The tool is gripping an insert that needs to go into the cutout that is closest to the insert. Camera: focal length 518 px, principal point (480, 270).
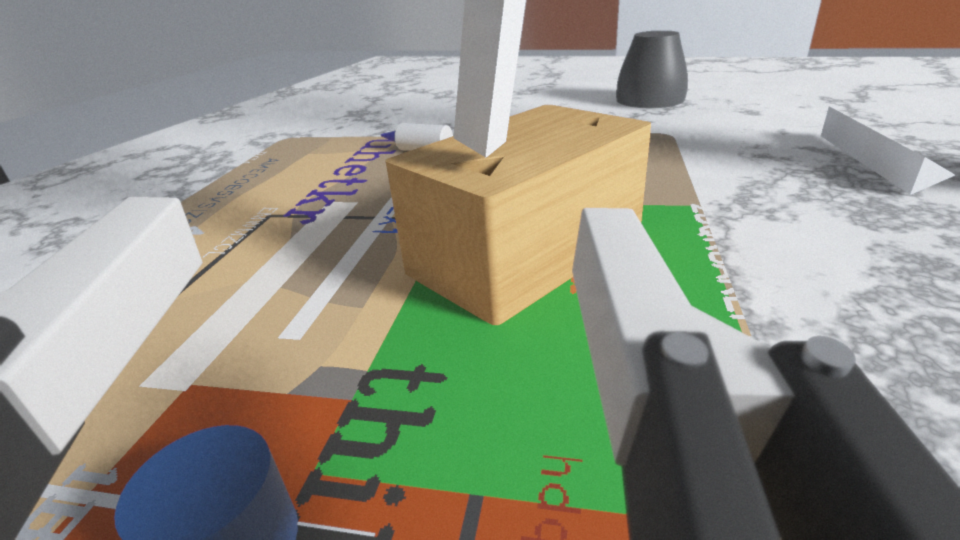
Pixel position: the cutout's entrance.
(481, 164)
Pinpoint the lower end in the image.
(481, 145)
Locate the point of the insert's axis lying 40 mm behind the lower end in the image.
(496, 17)
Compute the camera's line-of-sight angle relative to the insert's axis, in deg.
70°
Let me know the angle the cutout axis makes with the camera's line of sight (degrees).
70°
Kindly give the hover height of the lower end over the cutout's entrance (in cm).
0.74 cm
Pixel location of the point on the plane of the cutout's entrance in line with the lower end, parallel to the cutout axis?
(483, 165)
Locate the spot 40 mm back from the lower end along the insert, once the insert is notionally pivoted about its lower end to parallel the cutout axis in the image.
(472, 16)
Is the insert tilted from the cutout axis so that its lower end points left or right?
left
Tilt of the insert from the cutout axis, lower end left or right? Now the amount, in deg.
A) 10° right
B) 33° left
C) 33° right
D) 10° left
D
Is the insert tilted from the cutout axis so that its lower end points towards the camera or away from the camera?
away
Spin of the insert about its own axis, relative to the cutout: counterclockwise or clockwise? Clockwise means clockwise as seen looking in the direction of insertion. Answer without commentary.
clockwise
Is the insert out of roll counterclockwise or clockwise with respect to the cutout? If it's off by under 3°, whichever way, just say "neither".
clockwise
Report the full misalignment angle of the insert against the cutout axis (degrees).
11°
